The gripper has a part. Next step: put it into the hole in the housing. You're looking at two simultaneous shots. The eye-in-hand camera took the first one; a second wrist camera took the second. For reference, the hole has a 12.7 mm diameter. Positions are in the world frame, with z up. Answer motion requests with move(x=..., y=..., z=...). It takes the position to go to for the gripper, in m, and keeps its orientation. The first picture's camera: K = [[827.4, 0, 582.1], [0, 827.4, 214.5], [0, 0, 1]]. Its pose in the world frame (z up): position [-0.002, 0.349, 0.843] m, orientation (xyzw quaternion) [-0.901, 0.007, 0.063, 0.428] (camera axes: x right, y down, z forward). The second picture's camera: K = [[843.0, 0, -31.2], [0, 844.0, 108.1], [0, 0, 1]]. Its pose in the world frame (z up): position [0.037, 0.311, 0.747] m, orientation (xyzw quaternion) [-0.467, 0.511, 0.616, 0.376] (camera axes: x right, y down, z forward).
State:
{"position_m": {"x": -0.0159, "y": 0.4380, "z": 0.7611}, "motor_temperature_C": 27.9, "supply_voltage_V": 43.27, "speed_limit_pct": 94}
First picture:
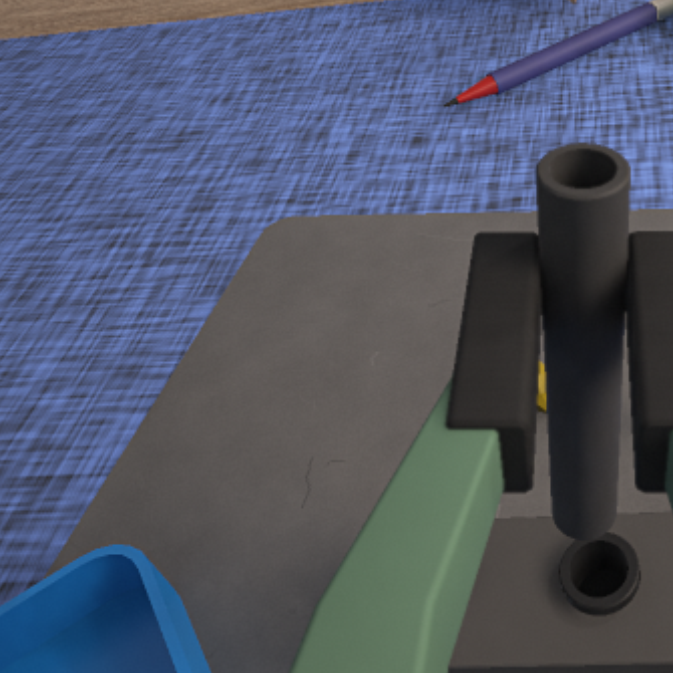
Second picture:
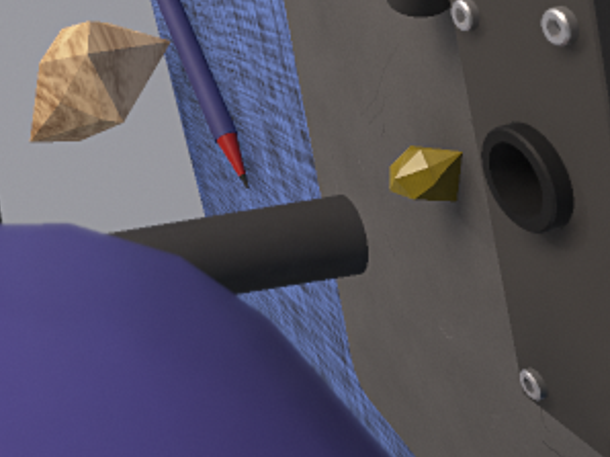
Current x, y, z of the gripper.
{"x": -0.0159, "y": 0.4380, "z": 0.7611}
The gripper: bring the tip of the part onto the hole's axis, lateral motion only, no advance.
move(x=-0.0162, y=0.4412, z=0.7611)
